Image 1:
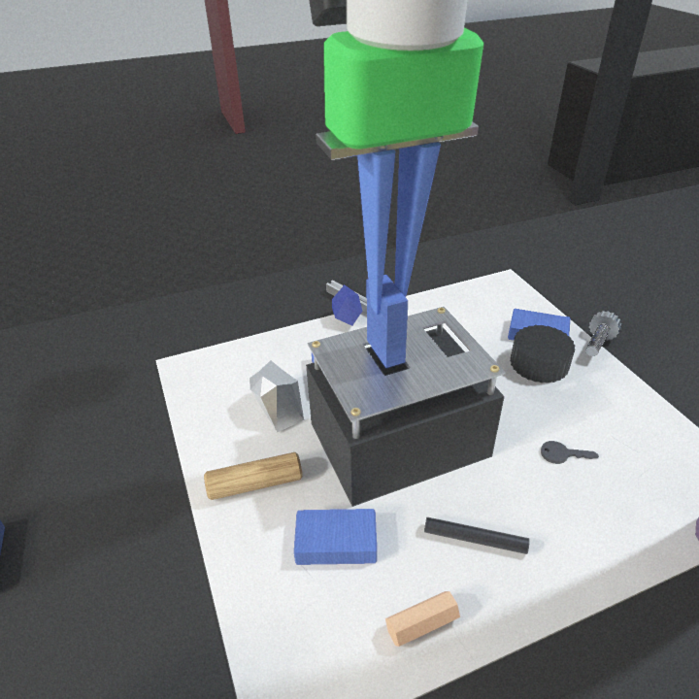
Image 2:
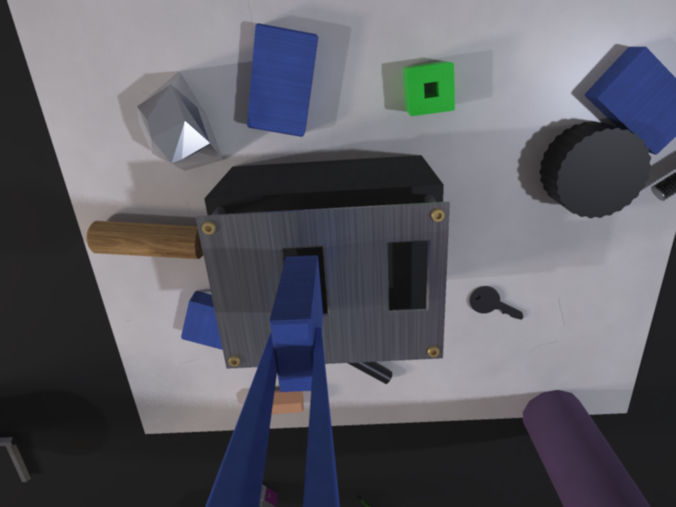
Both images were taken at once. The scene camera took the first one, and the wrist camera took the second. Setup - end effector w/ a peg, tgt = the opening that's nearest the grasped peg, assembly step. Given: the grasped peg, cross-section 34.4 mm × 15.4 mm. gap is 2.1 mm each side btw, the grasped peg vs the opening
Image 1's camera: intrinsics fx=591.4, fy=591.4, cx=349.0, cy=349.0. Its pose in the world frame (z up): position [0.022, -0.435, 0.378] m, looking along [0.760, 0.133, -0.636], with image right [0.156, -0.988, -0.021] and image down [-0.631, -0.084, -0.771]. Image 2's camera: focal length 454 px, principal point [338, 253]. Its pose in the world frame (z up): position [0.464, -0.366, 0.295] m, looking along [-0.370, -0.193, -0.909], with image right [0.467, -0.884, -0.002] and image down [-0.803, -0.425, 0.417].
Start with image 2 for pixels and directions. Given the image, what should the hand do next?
It's lined up and straight, so push it straight in.
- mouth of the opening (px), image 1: [385, 355]
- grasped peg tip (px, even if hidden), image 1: [385, 352]
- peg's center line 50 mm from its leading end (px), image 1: [386, 297]
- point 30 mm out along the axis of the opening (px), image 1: [386, 323]
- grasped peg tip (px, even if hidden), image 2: [305, 286]
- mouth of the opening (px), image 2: [306, 283]
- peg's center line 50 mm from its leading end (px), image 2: [296, 347]
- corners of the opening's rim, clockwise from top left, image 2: [282, 249], [322, 247], [327, 314], [290, 316]
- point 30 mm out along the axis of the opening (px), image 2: [301, 315]
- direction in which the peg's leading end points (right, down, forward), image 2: [0.01, -0.43, 0.90]
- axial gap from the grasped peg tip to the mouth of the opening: 3.4 mm
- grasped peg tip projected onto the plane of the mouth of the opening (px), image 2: [305, 282]
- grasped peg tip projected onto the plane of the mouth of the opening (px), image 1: [385, 355]
